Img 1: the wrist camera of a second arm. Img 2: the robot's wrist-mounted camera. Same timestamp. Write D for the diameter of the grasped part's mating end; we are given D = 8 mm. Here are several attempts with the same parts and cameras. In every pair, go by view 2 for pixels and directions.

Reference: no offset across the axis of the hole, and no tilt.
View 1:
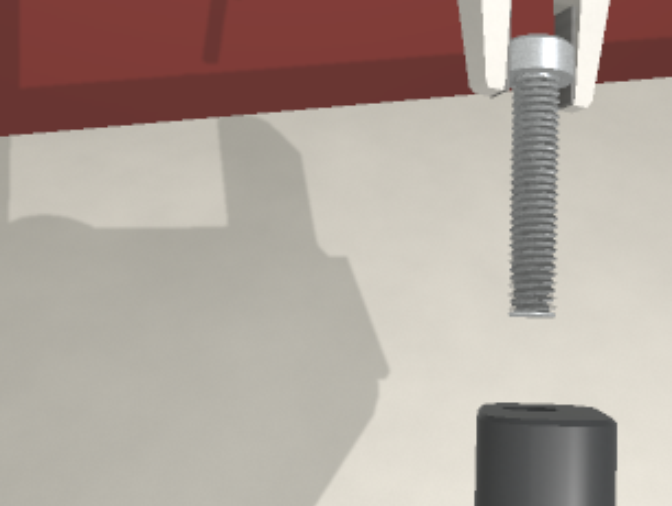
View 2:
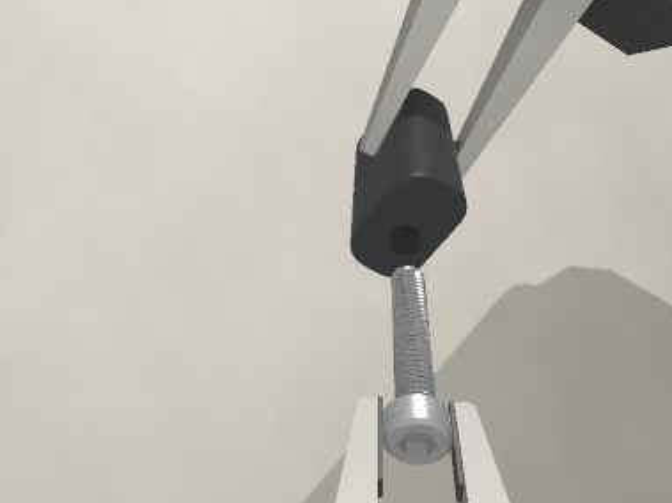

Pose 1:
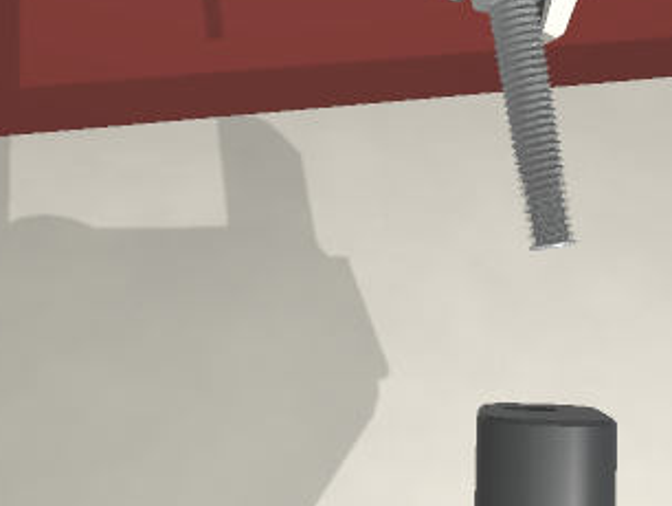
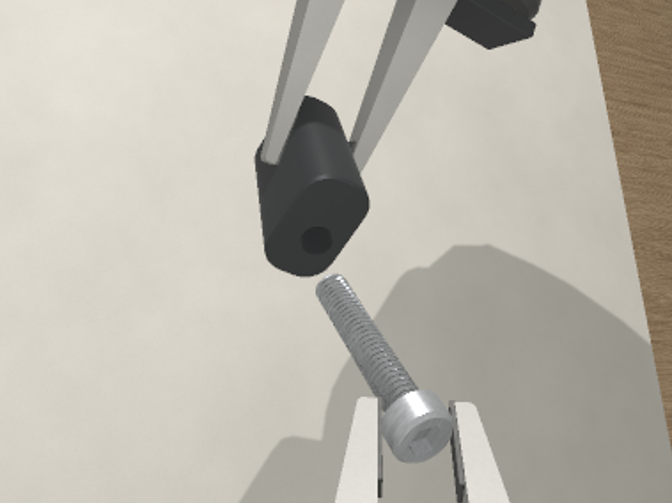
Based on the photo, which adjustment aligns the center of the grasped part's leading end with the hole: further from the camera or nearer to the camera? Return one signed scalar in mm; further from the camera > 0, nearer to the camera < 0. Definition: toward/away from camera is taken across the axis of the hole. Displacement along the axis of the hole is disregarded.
5.2
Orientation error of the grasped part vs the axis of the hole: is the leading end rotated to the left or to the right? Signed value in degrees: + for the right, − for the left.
-13.1
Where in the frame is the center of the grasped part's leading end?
(330, 286)
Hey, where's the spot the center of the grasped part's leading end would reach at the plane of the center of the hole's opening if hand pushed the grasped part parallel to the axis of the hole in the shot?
(315, 224)

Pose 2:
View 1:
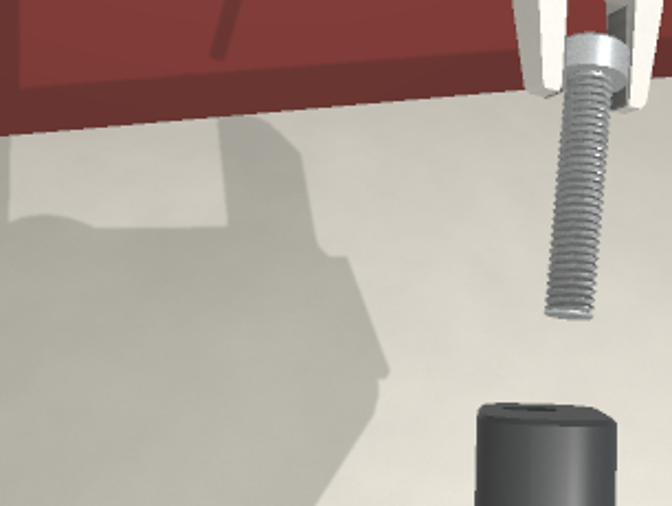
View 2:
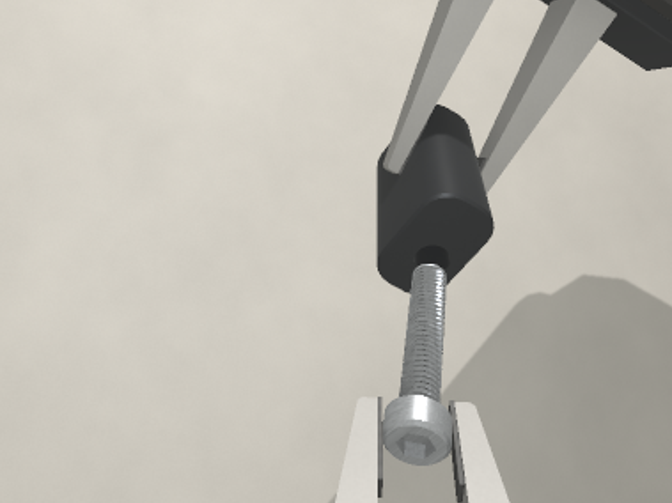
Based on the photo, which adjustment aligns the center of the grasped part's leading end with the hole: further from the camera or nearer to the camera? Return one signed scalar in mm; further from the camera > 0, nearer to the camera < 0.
7.1
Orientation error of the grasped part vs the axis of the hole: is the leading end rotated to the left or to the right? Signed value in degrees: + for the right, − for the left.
7.0
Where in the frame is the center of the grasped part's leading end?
(429, 275)
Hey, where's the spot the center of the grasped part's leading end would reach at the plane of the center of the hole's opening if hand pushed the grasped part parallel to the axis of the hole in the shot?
(425, 237)

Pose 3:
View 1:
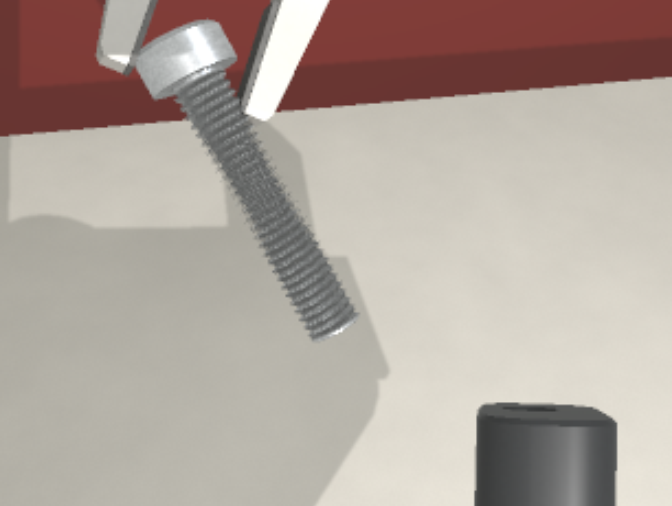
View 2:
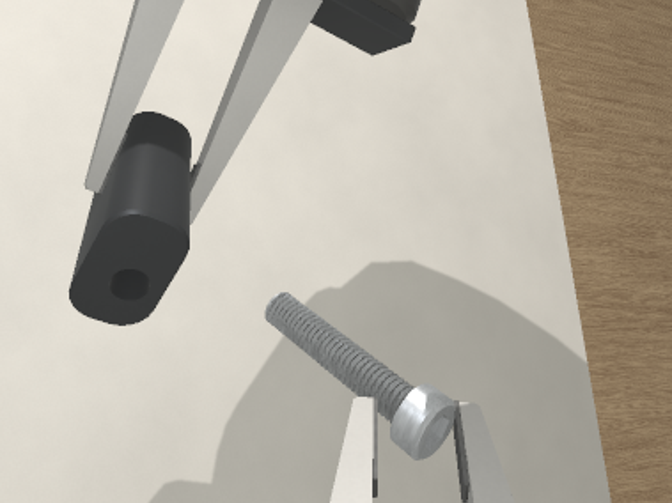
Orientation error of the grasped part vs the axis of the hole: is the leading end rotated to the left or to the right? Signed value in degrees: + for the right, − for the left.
-33.2
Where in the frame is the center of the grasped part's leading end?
(277, 306)
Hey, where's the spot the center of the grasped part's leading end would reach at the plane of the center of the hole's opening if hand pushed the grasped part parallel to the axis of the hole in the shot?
(272, 273)

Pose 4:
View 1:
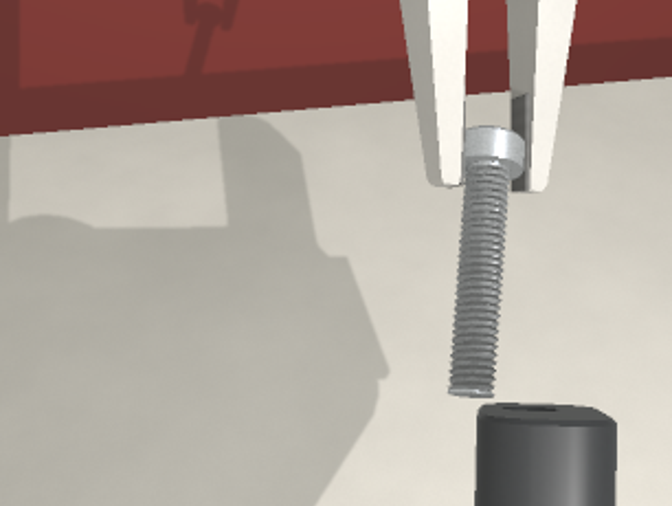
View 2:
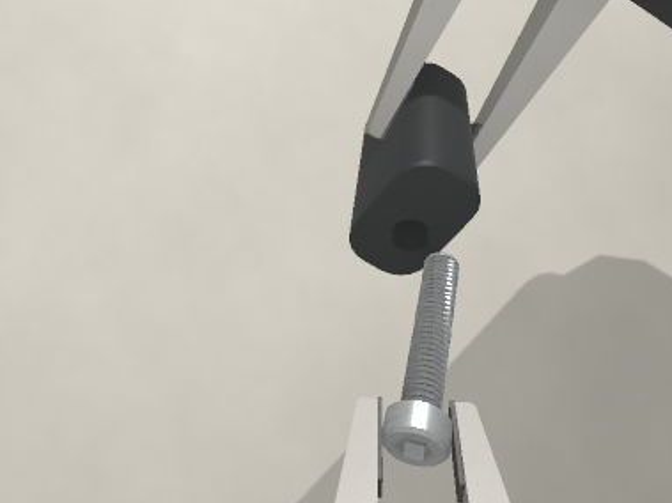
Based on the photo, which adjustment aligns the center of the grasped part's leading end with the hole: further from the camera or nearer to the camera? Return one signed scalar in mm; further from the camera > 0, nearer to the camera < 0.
-6.6
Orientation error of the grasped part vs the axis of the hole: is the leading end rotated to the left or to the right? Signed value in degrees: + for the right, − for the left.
7.8
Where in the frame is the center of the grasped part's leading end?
(442, 263)
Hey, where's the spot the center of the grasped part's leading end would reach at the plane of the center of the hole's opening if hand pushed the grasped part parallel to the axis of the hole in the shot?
(441, 258)

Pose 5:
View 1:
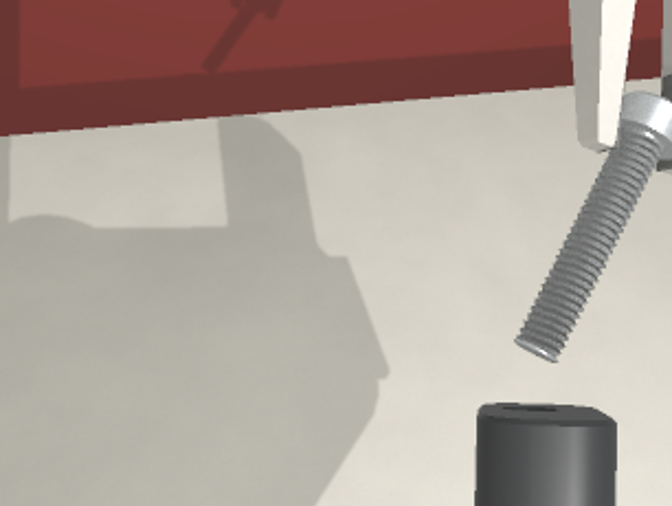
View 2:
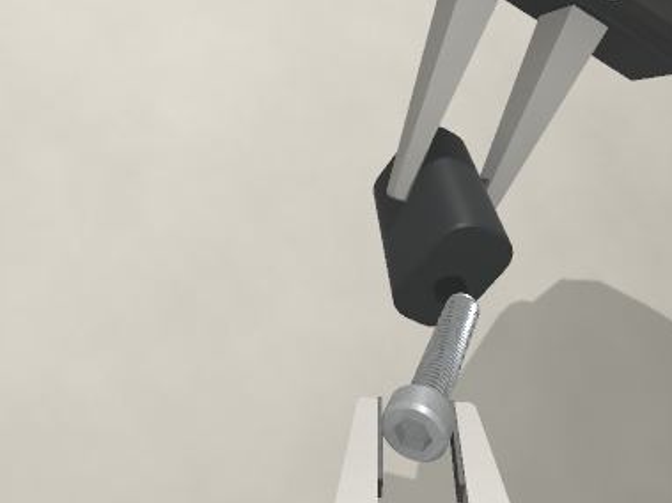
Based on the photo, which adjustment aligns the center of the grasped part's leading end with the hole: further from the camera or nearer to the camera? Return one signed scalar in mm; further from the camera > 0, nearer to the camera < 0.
2.0
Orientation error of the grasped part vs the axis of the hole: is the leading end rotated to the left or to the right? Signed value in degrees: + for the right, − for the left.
19.7
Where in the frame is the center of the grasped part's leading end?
(463, 307)
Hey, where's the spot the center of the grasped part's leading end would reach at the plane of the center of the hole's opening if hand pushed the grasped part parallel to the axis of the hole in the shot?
(455, 282)
